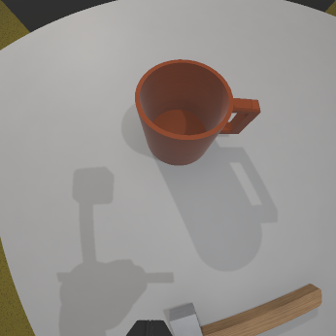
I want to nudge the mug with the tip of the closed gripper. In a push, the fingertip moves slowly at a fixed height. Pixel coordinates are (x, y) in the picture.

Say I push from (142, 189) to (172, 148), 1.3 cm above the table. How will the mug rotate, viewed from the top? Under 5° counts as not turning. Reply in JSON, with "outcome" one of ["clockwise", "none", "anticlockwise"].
{"outcome": "none"}
